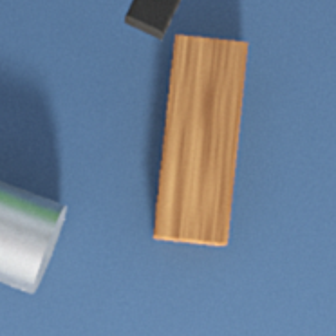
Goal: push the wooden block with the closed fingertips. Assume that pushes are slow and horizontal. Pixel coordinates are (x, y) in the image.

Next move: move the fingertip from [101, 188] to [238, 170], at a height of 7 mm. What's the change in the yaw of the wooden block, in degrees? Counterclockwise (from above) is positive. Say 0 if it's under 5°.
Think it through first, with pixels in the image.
In the image, it goes mostly right.
The center of mass is at [199, 141].
The push's line passes below the center of mass.
Pushing right, below the center of mass, turns it counterclockwise.
Answer: 46
